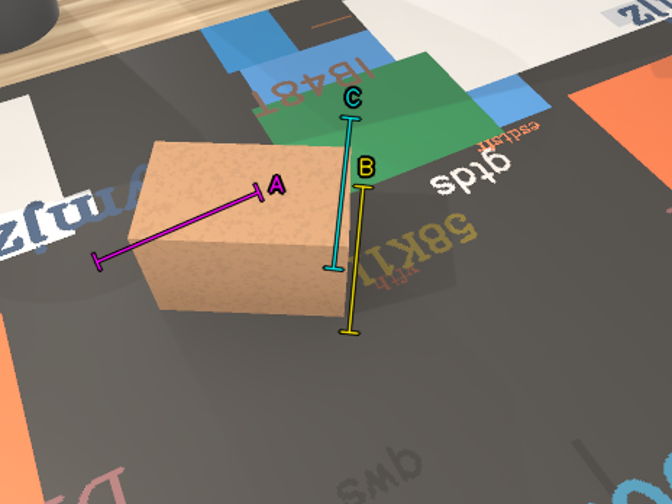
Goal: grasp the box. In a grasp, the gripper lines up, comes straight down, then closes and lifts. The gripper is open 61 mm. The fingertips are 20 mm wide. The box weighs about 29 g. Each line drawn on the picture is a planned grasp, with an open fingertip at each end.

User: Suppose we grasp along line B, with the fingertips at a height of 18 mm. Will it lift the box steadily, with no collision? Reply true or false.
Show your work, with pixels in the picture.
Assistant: Open fingertips: (349, 332) and (363, 186)
Way in: clear.
The fingers overlap it by 25 mm from their tips.
Width at the pads: 40 mm
Once gripped, the pads press on it head-on.
Weight: about 29 g
Center of mass: (251, 231), 32 mm horizontally from the middle of where it's gripped
The pads can hold that.
Answer: true
